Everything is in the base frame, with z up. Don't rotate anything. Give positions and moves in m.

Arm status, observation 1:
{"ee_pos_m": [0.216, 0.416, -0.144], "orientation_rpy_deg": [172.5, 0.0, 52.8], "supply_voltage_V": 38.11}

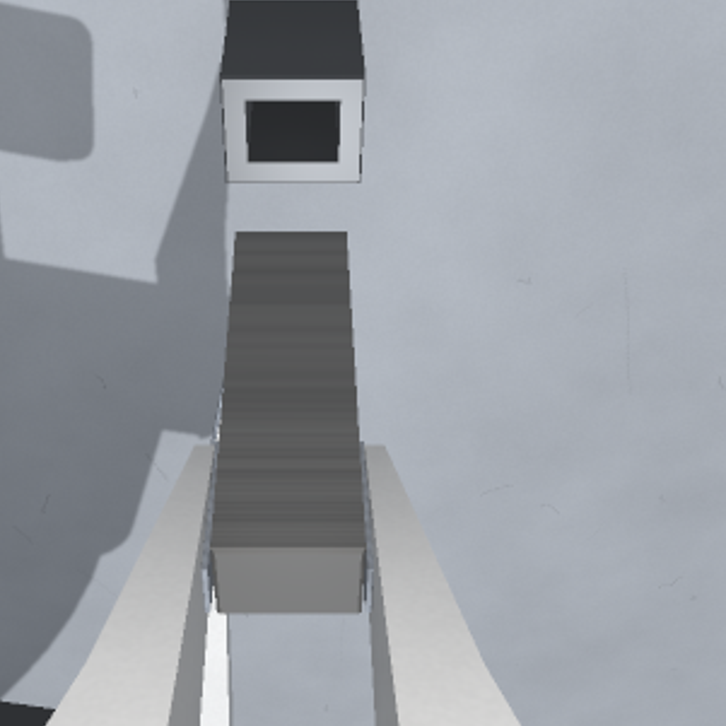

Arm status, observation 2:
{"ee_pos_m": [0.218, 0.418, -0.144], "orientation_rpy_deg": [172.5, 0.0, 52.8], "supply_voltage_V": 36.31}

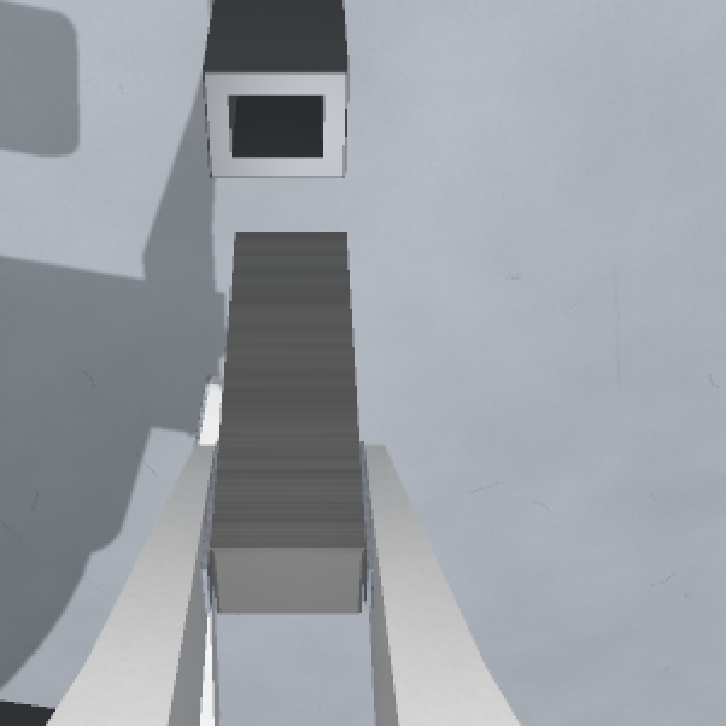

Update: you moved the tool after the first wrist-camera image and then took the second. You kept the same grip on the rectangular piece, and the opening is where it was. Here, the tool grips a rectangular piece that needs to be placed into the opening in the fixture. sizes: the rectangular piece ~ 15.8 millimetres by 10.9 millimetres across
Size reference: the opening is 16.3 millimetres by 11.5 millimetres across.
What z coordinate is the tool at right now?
-0.144 m
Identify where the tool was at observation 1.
[0.216, 0.416, -0.144]
